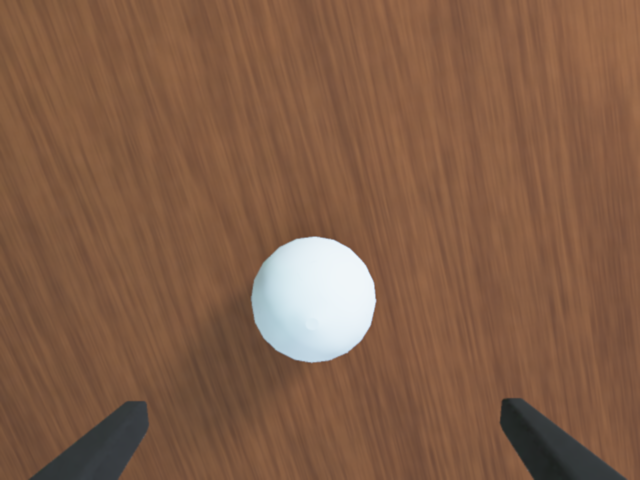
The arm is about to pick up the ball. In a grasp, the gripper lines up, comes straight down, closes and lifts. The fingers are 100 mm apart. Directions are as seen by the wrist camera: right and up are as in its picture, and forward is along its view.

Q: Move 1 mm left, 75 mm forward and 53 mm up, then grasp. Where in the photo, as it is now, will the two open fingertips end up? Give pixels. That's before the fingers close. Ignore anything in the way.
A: (212, 231) and (427, 229)

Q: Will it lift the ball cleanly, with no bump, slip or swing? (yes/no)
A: no
